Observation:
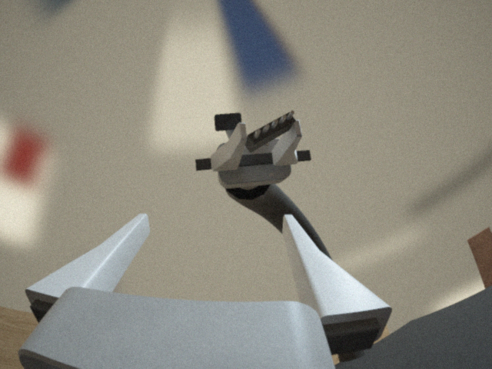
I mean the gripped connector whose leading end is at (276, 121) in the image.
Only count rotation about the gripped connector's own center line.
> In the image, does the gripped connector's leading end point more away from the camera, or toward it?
Toward

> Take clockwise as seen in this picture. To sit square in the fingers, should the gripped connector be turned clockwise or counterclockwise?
Clockwise
